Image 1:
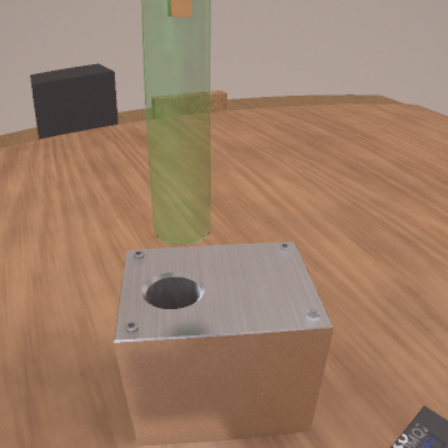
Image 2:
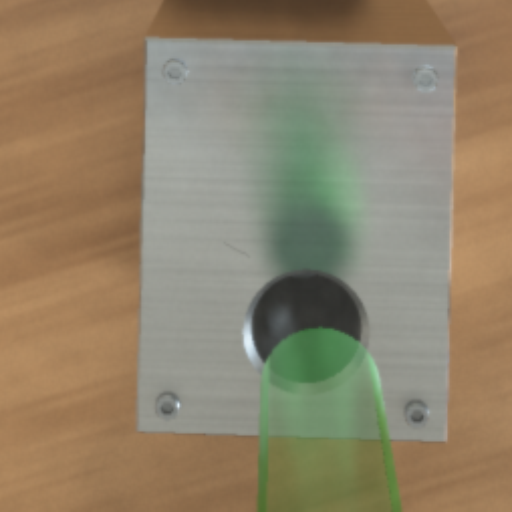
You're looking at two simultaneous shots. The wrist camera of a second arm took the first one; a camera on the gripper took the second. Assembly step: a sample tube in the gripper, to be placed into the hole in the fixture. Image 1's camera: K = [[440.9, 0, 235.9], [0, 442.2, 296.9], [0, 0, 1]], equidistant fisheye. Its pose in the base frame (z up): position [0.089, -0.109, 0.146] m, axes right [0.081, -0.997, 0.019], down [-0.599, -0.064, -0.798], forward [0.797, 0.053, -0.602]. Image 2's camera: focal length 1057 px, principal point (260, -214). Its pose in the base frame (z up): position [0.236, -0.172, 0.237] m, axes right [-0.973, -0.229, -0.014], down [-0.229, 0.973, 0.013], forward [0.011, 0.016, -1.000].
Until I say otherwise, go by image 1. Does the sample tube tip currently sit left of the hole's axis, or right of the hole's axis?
right
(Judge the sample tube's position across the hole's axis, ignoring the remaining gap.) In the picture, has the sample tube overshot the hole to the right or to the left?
It has overshot to the right.
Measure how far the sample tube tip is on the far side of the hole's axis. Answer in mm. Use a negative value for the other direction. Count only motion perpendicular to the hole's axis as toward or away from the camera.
-1.3
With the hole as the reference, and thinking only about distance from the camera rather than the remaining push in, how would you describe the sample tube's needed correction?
Further from the camera
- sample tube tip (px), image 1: (182, 232)
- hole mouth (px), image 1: (173, 289)
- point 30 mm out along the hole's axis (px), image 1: (167, 210)
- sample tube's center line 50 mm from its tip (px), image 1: (177, 71)
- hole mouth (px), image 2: (306, 332)
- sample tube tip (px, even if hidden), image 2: (319, 383)
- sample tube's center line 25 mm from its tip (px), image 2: (328, 497)
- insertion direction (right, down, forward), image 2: [0.01, -0.01, 1.00]
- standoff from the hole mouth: 22.9 mm
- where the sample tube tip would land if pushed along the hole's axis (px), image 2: (314, 306)
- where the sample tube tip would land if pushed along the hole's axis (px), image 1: (186, 290)
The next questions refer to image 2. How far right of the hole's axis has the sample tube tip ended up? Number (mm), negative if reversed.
1.6
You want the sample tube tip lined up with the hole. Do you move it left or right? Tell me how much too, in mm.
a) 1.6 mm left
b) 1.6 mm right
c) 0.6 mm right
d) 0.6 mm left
a
